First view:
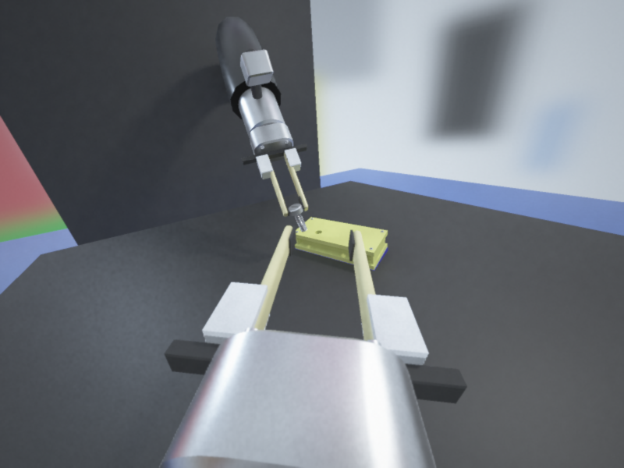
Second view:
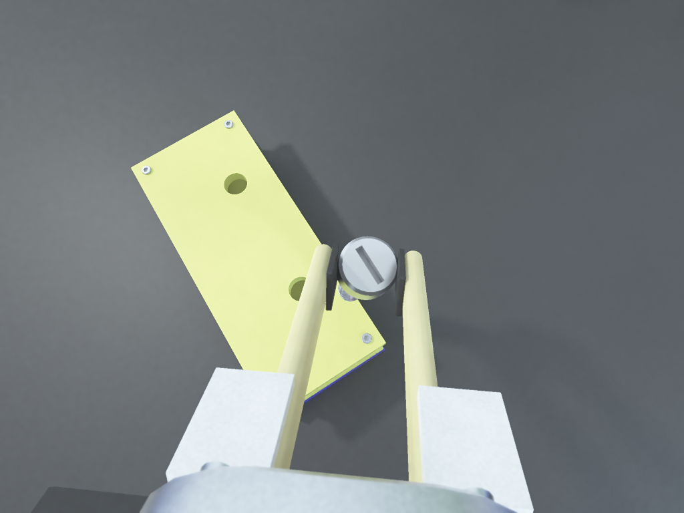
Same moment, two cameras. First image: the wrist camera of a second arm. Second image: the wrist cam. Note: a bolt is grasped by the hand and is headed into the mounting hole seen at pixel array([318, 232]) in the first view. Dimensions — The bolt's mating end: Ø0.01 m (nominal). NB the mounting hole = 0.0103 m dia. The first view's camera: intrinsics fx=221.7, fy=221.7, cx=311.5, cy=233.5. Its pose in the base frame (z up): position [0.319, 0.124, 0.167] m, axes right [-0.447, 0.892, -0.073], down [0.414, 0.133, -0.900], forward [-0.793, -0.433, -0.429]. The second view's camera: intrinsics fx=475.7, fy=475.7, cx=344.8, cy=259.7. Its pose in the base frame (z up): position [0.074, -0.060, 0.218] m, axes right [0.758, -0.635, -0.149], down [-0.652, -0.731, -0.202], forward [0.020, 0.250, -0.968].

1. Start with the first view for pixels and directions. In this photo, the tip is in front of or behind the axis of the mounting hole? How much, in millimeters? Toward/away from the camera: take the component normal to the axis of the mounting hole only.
4.3 mm in front
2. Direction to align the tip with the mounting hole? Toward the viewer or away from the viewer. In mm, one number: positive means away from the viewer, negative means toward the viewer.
4.3
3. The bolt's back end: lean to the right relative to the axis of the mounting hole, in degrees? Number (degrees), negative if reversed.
-10.1
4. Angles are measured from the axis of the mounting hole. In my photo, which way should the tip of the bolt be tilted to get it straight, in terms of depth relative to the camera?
Toward the camera
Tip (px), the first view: (304, 230)
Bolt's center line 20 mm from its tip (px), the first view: (299, 218)
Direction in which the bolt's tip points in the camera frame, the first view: [0.31, 0.78, 0.55]
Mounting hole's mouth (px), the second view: (301, 288)
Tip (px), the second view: (350, 289)
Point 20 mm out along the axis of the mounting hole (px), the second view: (294, 277)
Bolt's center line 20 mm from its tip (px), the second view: (359, 278)
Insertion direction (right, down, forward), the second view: [0.03, 0.28, 0.96]
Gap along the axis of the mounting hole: 10.4 mm
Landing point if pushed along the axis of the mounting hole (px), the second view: (350, 294)
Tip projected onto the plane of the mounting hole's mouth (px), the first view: (305, 236)
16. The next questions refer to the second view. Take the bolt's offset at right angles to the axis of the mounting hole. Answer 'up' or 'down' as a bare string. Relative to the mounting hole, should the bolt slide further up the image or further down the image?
up
